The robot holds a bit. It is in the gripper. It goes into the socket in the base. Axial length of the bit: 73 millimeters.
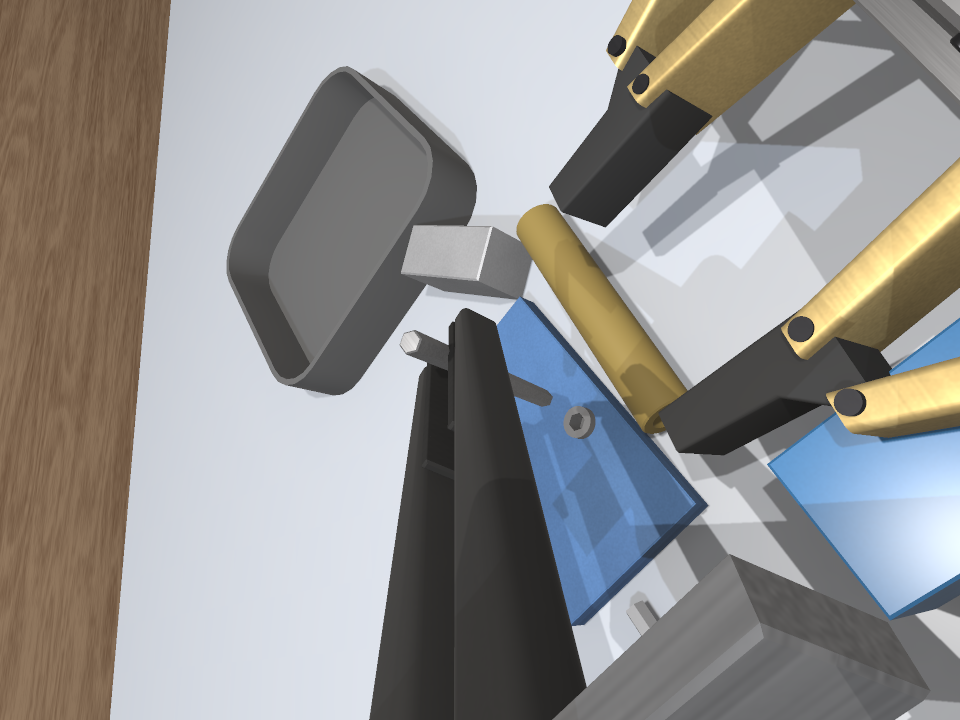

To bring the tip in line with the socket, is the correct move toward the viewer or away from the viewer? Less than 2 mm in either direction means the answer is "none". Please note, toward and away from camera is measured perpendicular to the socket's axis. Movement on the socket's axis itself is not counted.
none
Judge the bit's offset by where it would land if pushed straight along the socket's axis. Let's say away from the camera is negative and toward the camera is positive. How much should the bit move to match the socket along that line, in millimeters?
-1.0 mm
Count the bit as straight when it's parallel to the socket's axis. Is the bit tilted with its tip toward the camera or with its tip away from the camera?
It's tilted 17° with its tip away from the camera.
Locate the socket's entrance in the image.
(576, 421)
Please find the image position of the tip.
(545, 398)
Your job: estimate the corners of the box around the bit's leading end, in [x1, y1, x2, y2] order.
[537, 390, 552, 406]
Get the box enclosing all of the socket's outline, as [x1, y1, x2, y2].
[569, 413, 584, 430]
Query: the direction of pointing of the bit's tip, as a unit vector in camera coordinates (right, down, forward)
[0.42, 0.19, 0.89]
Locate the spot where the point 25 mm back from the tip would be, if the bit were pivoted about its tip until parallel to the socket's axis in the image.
(485, 381)
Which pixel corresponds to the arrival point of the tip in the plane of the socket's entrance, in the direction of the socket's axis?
(582, 409)
